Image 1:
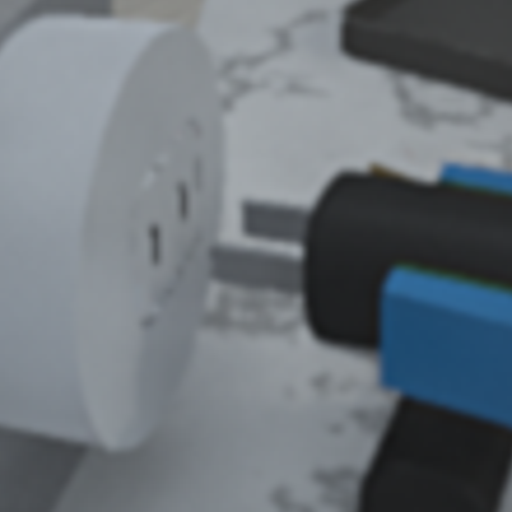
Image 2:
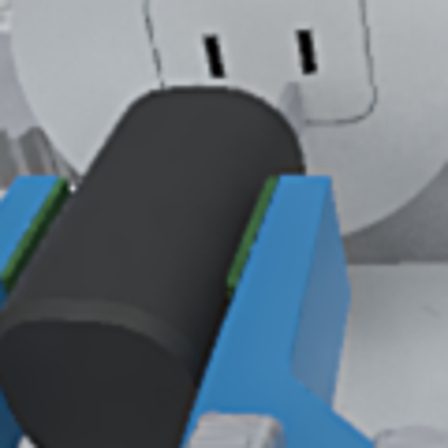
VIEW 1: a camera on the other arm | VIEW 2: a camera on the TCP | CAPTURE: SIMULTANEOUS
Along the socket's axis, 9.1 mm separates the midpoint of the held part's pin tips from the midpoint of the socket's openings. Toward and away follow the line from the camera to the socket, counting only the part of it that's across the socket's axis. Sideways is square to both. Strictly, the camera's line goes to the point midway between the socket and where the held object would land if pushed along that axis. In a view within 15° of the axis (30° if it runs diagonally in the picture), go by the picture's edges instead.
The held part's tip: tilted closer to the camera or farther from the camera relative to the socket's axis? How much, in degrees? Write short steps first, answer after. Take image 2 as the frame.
If it were straight, the held part would be seen about 36° from end-on
It's seen about 35° from end-on
Its tail end leans 36 - 35 = 1° closer to the camera, so its tip points farther from the camera
Answer: Farther, 1°
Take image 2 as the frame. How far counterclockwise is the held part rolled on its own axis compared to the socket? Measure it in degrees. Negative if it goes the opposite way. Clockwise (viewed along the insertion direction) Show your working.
Across its tip, its midline runs from (197, 103) to (303, 102)
Matched to the socket, that would run from (197, 103) to (303, 102)
So it's rolled about 0°
Answer: 0
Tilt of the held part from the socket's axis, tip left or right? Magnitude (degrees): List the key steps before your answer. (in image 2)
Tip at (249, 102)
50 mm back along its center line: (117, 374)
If it were straight, that would be at (164, 401)
The difference has a component of 51.6 px left
At about 10.37 px/mm, that's 51.6 / 10.37 = 5.0 mm
Its tail end leans asin(5.0 / 50) = 6° that way, so its tip points right
Answer: Right, 6°
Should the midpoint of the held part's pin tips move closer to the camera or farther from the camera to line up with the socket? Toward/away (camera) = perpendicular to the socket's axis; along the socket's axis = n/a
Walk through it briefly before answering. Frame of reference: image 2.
Image 2: tip at (249, 102), socket at (260, 54)
Image 1: tip at (227, 238), socket at (169, 221)
Let g be the gap along the axis, d the offset away from image 2's camera, and s the offset to the right in image 2
s ≈ 0.7 mm
In image 2 it looks 6.2 mm out along the axis: 0.56 g + 0.83 d = 6.2
In image 1 it looks 8.9 mm out along the axis: 0.95 g + 0.05 d + 0.3 s = 8.9
Solving: g = 9.1 mm, d = 1.3 mm
Answer: Closer
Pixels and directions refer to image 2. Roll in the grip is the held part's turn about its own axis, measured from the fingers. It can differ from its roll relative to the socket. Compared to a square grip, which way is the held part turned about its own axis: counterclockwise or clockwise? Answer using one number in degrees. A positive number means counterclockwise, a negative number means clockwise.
0
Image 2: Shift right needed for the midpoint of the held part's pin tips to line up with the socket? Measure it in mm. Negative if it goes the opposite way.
-0.7
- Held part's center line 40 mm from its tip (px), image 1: (493, 284)
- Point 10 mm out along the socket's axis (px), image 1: (233, 230)
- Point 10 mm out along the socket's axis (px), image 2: (246, 96)
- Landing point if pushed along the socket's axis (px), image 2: (262, 64)
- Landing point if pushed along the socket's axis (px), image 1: (170, 229)
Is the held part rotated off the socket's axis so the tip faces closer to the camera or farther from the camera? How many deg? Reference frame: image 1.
Farther, 6°
